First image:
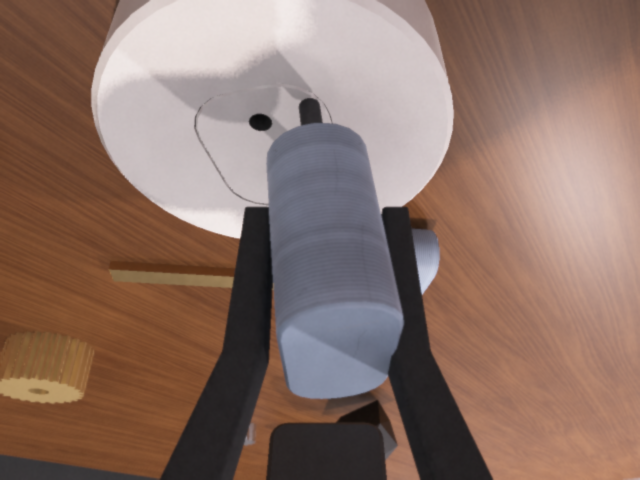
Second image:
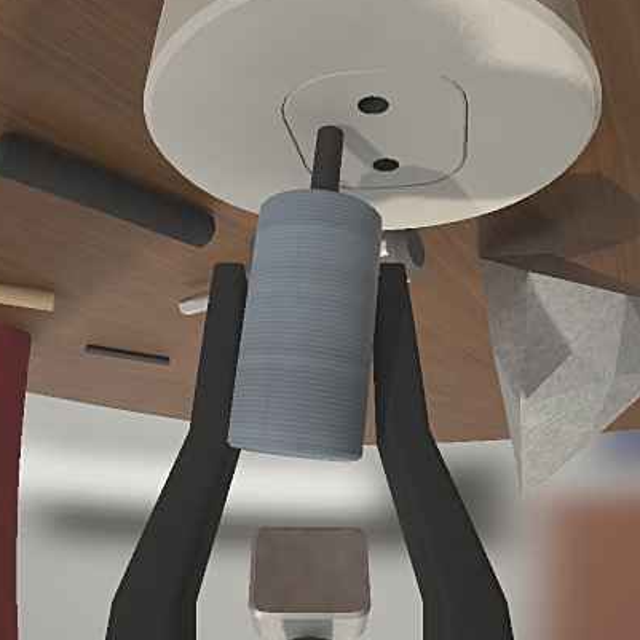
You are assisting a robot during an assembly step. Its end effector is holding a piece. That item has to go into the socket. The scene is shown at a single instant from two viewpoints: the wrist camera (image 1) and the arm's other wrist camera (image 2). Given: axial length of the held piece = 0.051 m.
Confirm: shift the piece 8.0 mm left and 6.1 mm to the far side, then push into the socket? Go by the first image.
No. Tilt the piece's tail end 5 deg left, pivoting on its tip. Turn it 13 deg counterclockwise, as seen from its tail end. Then make that move, and push it straight in.
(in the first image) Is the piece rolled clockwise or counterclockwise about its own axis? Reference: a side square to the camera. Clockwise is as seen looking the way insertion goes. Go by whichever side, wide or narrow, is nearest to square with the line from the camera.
clockwise
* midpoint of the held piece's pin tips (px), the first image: (310, 139)
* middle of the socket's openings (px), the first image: (274, 153)
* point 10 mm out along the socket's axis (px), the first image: (272, 186)
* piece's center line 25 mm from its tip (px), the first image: (322, 232)
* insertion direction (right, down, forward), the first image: [-0.02, -0.84, 0.54]
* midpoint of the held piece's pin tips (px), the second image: (329, 159)
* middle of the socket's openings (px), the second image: (380, 137)
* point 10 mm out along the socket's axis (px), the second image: (381, 188)
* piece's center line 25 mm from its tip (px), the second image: (314, 293)
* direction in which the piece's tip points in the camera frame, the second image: [0.11, -0.96, 0.25]
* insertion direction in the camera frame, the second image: [0.02, -0.96, 0.27]
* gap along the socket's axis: 1.5 mm
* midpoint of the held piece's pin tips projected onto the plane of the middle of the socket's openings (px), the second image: (329, 152)
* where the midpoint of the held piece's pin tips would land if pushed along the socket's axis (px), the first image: (310, 134)
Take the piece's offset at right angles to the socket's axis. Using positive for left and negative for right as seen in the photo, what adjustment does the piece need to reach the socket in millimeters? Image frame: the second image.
-8.8 mm
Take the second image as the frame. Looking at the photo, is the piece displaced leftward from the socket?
Yes
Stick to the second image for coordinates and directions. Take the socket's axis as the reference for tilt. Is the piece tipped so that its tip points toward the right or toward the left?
Its tip points toward the right.
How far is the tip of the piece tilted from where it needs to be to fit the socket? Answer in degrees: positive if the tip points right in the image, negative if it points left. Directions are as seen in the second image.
+5°
